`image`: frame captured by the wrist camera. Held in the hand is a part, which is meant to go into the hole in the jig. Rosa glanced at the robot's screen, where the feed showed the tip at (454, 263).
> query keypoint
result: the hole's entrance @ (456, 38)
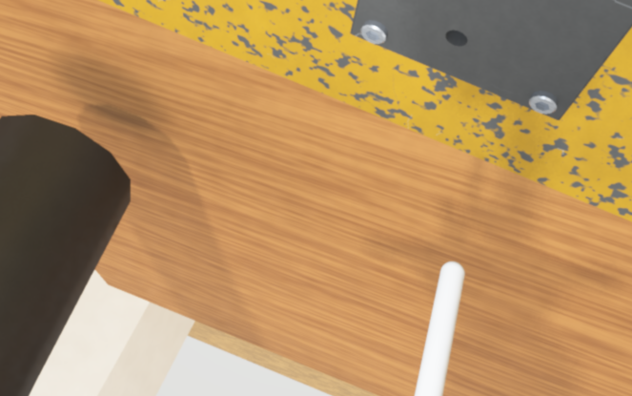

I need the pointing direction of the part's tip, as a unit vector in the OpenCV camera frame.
[0.26, -0.70, 0.66]
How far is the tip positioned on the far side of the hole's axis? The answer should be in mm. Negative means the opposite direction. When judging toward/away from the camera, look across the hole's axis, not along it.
7.0
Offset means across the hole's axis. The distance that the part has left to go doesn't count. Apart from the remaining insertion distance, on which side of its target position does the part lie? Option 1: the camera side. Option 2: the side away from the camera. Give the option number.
2
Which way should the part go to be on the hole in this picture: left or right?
left
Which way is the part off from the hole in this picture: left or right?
right
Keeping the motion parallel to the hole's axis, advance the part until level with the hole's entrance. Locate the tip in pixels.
(519, 83)
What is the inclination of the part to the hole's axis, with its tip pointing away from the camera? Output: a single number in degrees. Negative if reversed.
13
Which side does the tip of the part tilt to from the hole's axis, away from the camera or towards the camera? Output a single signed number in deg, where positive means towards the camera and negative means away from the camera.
-13
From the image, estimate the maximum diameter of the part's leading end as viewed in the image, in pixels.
11
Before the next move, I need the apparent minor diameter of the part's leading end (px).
6
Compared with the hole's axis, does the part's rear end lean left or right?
Right
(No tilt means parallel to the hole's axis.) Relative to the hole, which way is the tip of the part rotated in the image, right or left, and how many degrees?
Left, 6 degrees
